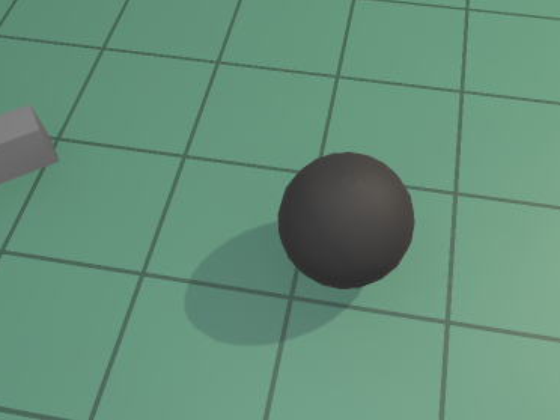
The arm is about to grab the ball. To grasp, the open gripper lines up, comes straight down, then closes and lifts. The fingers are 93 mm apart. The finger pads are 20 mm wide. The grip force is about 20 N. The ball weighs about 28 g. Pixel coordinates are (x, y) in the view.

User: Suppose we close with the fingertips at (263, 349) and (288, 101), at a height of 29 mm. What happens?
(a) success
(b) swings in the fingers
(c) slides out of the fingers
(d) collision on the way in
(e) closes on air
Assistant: c
